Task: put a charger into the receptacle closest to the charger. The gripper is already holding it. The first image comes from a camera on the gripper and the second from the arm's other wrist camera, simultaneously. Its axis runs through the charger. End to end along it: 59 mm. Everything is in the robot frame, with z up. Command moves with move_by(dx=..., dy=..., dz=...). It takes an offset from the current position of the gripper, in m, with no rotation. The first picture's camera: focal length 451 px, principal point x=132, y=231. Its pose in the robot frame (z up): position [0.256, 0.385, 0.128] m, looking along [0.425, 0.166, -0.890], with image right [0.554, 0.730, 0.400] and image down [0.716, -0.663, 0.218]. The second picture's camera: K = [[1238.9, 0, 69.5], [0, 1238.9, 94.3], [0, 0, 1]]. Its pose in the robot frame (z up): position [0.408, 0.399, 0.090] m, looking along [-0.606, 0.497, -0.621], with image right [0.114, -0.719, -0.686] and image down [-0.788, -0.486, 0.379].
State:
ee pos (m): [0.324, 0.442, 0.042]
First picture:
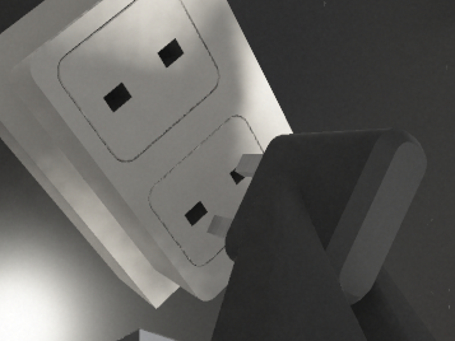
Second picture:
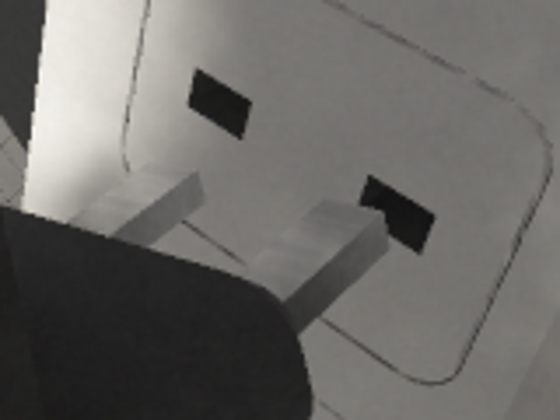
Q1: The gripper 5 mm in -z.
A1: move_by(dx=0.000, dy=0.000, dz=-0.005)
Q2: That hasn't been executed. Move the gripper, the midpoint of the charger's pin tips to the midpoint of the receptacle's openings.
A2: move_by(dx=0.001, dy=0.001, dz=-0.007)
